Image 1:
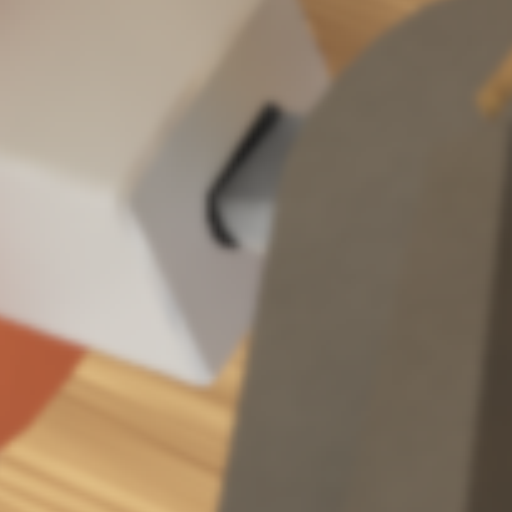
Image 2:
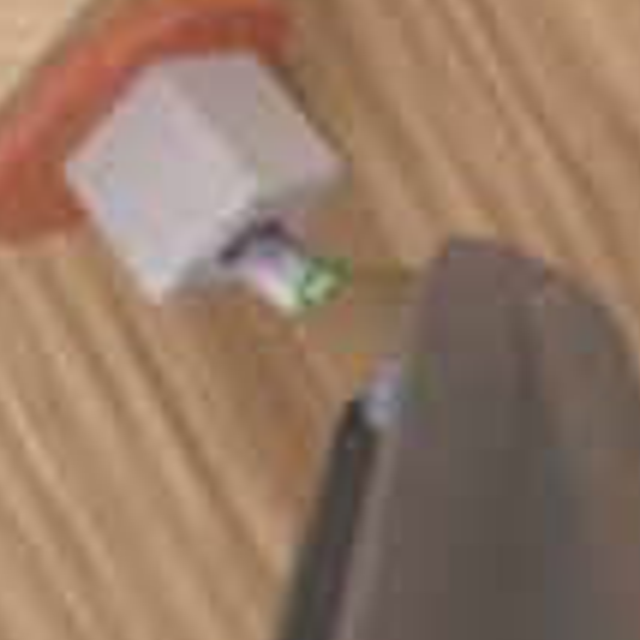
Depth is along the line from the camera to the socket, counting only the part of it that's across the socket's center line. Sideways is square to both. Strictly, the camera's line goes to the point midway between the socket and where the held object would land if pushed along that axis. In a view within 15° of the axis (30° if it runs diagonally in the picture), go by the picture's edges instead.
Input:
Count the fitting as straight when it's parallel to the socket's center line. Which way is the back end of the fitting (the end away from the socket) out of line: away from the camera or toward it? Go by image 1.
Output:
Toward it
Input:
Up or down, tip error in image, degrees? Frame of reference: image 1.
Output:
Down 5°
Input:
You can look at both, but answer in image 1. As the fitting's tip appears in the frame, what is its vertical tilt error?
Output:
Tip tilted down
